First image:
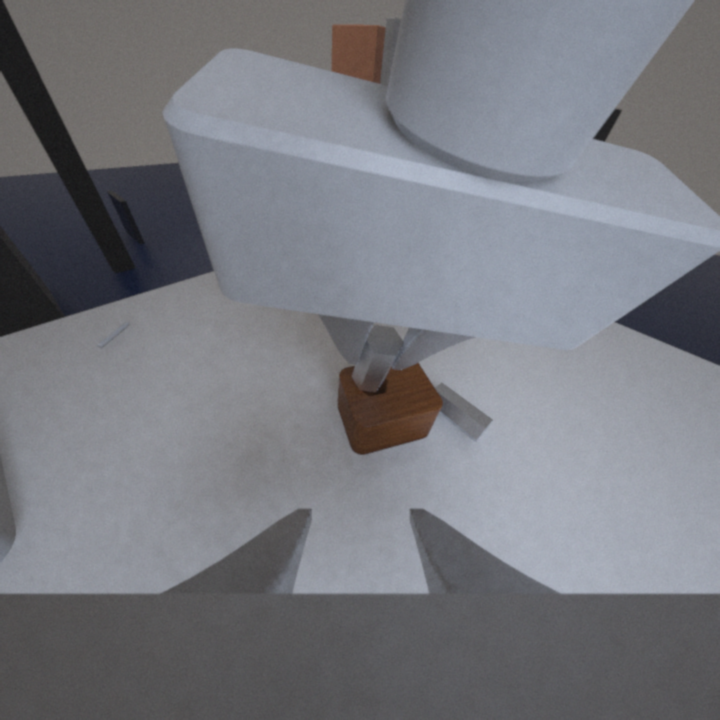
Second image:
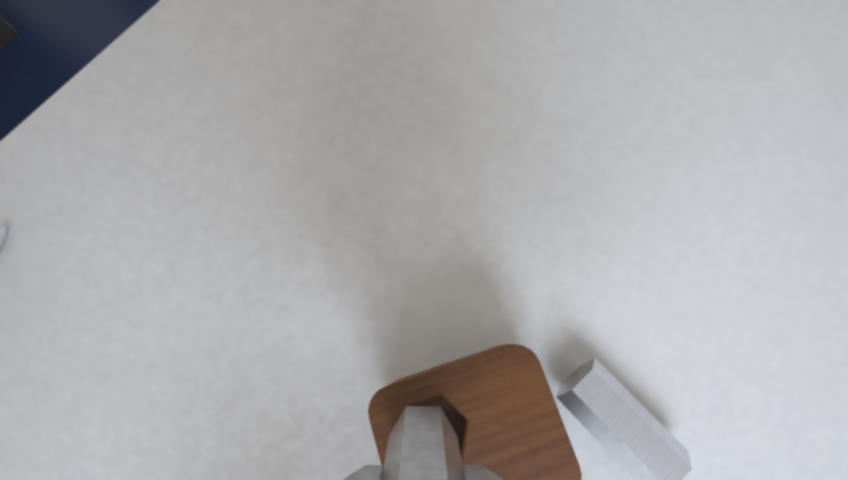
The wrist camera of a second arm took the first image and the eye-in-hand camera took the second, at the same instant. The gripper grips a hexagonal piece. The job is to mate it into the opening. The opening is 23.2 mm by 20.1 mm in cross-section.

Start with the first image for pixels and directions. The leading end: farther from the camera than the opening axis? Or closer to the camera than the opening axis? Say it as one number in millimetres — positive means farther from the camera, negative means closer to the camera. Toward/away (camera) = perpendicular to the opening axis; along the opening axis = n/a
-1
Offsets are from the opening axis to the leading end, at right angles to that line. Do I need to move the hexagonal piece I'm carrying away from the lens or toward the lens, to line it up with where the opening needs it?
I need to move it away from the lens.
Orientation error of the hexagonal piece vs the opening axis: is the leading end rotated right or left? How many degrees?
Left, 7°
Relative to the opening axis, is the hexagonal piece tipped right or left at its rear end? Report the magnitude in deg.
Right, 7°
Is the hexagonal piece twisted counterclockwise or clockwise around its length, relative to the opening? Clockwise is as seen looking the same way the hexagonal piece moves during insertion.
Clockwise
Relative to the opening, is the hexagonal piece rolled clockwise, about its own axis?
Yes
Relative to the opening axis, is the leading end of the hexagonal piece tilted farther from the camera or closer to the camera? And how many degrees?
Farther, 13°
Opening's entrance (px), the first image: (372, 382)
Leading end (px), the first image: (368, 378)
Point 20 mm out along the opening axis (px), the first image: (376, 362)
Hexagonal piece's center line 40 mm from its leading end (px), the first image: (382, 345)
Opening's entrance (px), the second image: (435, 431)
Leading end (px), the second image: (423, 435)
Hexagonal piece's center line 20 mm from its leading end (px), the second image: (423, 468)
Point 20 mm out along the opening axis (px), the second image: (430, 444)
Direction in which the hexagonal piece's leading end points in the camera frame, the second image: [0.00, 0.00, 1.00]
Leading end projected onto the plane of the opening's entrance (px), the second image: (424, 432)
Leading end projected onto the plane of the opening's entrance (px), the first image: (367, 383)
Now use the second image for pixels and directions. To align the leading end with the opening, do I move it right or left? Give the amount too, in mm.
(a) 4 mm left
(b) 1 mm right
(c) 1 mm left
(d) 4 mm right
d
